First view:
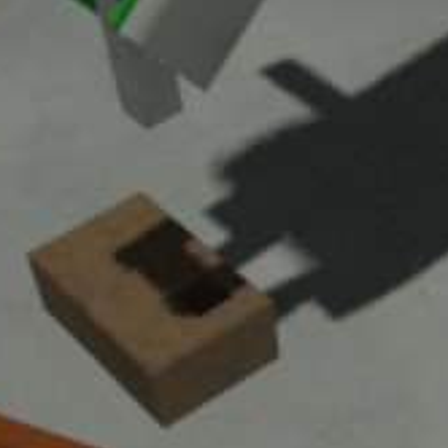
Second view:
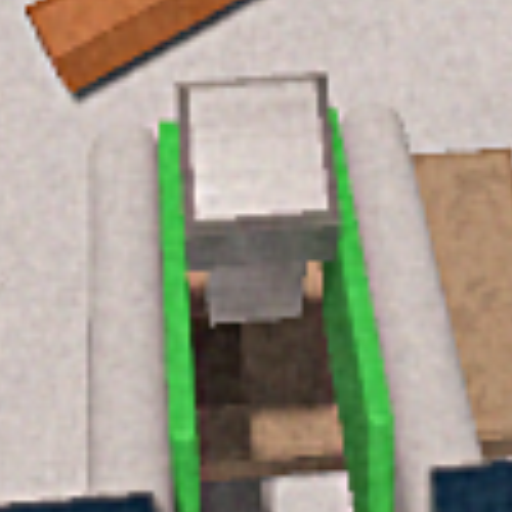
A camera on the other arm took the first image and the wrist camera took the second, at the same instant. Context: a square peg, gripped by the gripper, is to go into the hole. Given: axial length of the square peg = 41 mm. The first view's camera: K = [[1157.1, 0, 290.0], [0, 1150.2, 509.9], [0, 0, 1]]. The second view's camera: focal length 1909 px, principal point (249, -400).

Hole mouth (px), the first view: (202, 294)
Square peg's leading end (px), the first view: (152, 110)
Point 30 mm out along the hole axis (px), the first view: (182, 183)
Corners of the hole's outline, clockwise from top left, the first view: (171, 293), (207, 273), (233, 295), (197, 317)
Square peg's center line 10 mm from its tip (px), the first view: (142, 64)
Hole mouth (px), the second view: (199, 361)
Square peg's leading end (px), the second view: (251, 273)
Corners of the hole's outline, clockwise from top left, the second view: (155, 320), (238, 313), (245, 403), (159, 410)
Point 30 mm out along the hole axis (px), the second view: (196, 312)
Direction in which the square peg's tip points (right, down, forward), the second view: [-0.01, 0.53, 0.85]
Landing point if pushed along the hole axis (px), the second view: (246, 353)
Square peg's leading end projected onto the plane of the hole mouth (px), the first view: (186, 283)
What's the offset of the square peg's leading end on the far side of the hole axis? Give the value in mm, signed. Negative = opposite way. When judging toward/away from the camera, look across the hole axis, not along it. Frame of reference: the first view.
4.6
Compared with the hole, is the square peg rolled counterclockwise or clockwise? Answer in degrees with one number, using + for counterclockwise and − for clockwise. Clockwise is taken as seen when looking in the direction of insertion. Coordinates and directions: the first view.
0
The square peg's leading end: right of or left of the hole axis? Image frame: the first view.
Left
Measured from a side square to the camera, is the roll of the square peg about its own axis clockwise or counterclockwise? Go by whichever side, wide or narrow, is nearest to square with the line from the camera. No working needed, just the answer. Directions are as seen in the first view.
Counterclockwise
